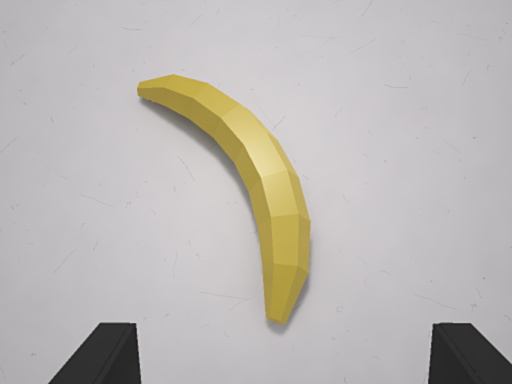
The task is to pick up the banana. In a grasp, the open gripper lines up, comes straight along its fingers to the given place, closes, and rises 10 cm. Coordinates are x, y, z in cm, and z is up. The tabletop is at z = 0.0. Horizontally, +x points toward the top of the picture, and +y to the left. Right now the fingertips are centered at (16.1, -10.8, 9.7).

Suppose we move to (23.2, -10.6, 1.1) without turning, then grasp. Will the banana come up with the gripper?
Yes

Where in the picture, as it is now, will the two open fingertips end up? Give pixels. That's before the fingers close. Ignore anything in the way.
(196, 233) and (345, 232)

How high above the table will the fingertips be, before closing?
1.1 cm

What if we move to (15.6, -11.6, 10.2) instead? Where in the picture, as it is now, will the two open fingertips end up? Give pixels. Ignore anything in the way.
(161, 377) and (471, 378)

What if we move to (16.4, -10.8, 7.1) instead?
(162, 357) and (401, 358)

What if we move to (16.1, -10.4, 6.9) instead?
(150, 367) and (387, 368)
